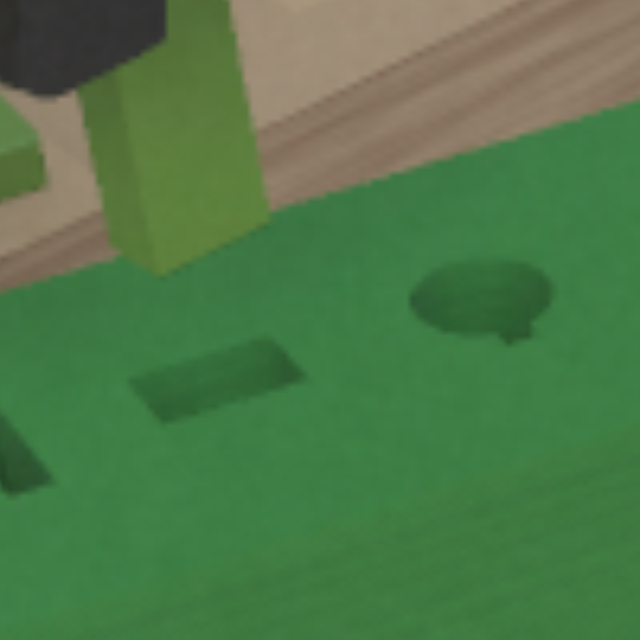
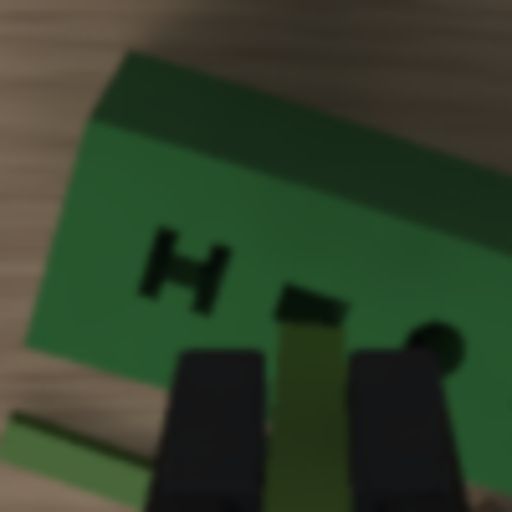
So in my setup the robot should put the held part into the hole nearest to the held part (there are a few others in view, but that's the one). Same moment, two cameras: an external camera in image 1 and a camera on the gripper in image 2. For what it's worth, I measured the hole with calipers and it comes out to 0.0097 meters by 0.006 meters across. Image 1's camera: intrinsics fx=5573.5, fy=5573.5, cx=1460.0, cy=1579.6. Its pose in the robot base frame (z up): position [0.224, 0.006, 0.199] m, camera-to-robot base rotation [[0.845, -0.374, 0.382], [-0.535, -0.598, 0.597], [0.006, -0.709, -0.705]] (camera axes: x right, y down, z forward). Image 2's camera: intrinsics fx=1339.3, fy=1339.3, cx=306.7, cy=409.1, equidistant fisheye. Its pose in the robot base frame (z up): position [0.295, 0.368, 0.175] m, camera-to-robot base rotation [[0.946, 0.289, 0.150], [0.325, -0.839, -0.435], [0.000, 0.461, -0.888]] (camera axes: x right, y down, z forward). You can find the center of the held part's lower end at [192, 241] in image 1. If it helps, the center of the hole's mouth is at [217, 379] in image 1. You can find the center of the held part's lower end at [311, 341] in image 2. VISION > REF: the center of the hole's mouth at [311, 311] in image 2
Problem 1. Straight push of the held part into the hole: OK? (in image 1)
Not yet. Twist the held part 14 degrees clockwise, as seen from its tail end. Then guide it straight in.
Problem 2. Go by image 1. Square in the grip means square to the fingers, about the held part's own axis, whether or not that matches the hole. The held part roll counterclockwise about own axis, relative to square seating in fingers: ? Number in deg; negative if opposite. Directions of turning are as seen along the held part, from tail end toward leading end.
-5
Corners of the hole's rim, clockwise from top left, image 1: [125, 379], [269, 334], [308, 379], [163, 425]
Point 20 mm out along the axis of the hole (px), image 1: [166, 91]
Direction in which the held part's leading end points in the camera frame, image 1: [0.02, 0.71, 0.71]
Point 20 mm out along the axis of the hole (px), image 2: [311, 375]
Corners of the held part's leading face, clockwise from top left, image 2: [283, 324], [342, 329], [339, 357], [281, 352]
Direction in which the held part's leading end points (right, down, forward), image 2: [0.02, -0.45, 0.90]
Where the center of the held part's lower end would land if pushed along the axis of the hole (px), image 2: [311, 311]
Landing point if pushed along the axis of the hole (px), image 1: [217, 379]
